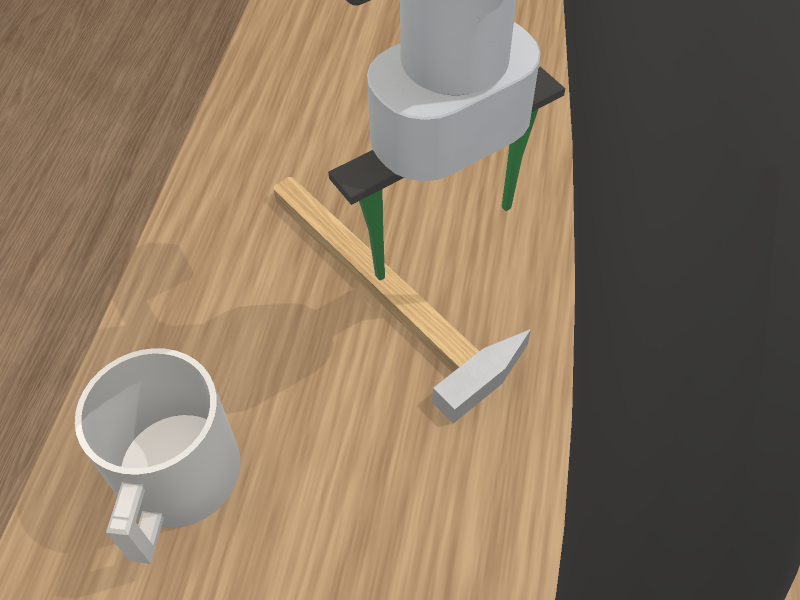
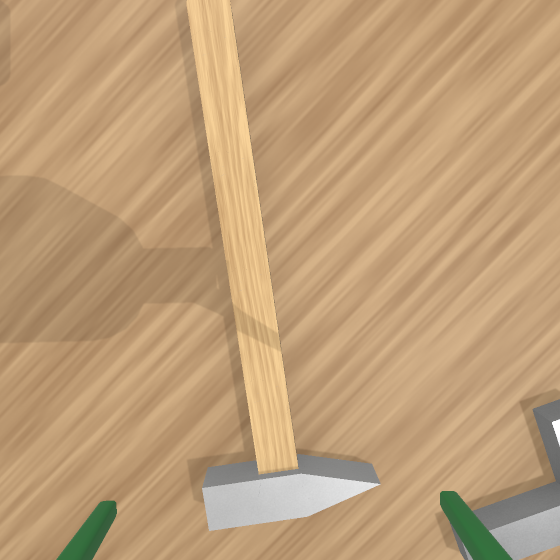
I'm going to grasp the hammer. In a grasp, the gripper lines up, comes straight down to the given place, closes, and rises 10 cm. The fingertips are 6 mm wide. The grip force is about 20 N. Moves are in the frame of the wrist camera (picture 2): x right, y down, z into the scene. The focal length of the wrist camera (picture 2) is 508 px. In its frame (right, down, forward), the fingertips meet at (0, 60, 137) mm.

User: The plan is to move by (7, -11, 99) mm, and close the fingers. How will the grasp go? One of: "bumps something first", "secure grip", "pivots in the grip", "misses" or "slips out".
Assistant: secure grip

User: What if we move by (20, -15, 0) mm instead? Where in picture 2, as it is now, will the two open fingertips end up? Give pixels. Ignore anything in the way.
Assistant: (190, 451) and (512, 442)
